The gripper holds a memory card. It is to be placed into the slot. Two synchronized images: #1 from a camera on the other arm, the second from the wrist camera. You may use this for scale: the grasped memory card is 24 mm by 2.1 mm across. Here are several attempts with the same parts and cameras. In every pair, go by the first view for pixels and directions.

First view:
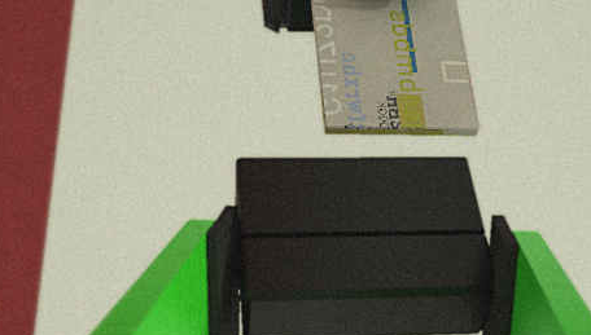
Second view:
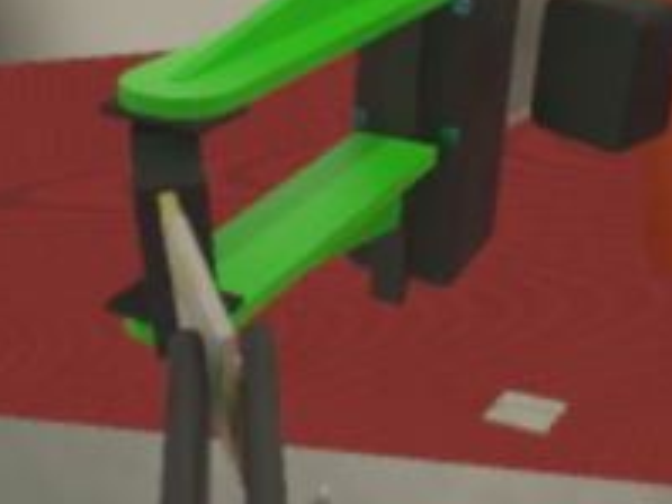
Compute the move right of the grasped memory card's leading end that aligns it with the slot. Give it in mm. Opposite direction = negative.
-9.1
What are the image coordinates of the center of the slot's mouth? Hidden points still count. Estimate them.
[349, 181]
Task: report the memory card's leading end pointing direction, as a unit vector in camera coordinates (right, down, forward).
[0.10, 0.91, -0.41]
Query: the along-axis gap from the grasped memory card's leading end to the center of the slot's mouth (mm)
10.2 mm

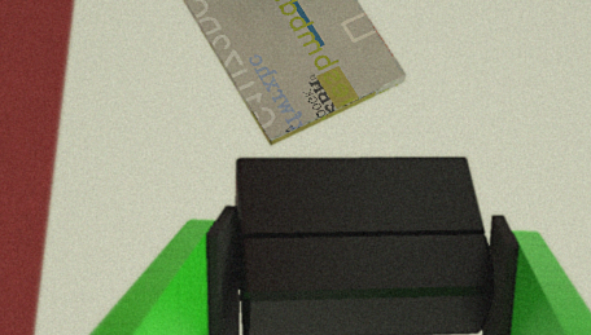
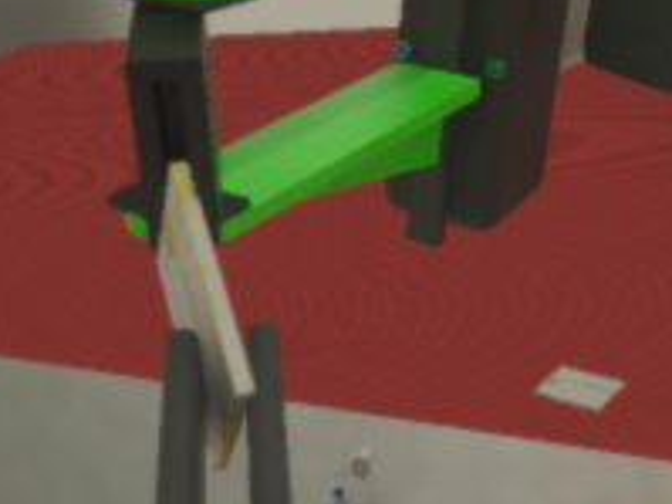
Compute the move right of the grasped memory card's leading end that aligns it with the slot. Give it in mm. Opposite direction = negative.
-0.1
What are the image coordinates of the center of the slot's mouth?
[349, 181]
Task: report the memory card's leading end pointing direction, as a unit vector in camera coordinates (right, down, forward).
[0.50, 0.83, -0.24]
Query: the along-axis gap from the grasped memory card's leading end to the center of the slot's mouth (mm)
14.6 mm

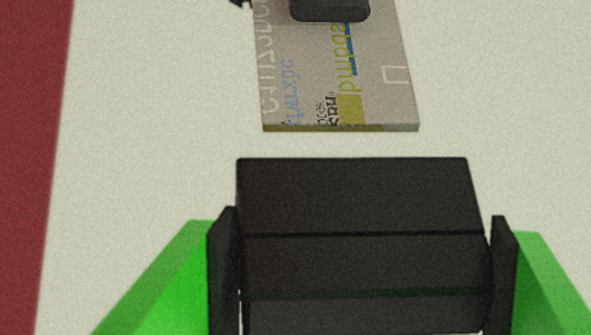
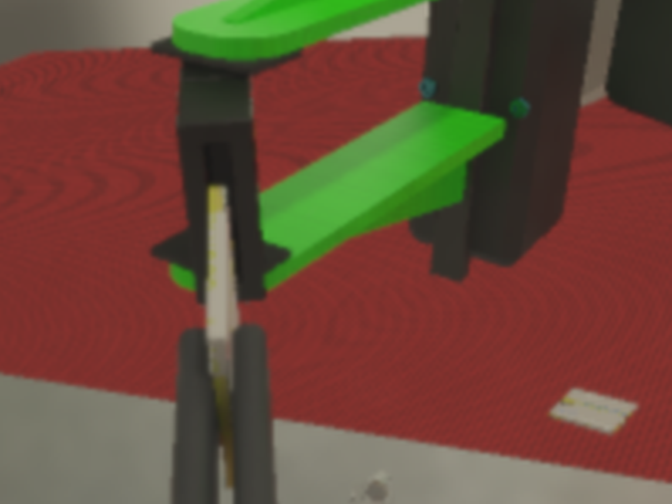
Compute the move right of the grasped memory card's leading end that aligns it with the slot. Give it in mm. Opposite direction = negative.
-0.1
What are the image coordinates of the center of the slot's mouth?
[349, 181]
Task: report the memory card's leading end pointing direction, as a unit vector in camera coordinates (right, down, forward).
[0.11, 0.82, -0.55]
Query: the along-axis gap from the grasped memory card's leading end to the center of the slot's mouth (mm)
10.6 mm
